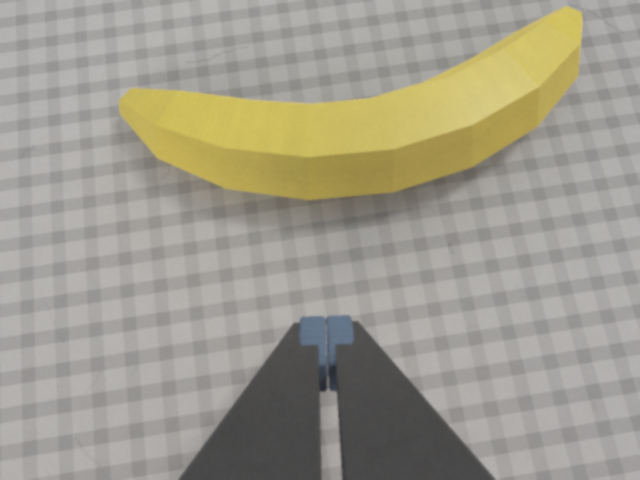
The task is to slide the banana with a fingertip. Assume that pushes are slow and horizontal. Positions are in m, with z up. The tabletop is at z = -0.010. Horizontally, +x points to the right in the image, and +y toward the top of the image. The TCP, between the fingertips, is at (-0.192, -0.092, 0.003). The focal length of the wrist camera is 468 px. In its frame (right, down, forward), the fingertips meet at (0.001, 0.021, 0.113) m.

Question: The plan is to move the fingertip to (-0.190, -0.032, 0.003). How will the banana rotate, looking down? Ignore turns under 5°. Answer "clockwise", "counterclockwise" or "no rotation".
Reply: clockwise

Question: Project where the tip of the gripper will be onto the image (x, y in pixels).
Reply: (330, 101)

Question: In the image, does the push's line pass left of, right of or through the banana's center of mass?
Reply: Left of it

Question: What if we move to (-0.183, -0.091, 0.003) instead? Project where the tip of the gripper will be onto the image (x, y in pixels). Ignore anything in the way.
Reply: (363, 324)

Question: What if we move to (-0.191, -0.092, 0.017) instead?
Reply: (329, 325)
